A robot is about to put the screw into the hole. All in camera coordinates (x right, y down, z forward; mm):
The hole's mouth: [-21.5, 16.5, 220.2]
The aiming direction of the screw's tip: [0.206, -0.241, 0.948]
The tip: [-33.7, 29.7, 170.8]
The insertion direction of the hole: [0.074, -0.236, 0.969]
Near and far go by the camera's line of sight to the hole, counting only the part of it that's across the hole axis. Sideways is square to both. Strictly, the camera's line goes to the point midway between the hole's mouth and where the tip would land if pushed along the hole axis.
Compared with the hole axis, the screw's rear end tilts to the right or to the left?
Left
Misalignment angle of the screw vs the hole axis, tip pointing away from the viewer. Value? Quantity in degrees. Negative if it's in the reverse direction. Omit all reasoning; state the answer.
-4
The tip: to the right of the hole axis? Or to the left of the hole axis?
Left
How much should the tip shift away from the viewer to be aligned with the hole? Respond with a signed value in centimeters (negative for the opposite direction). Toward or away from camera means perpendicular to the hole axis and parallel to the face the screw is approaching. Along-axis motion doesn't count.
-0.53
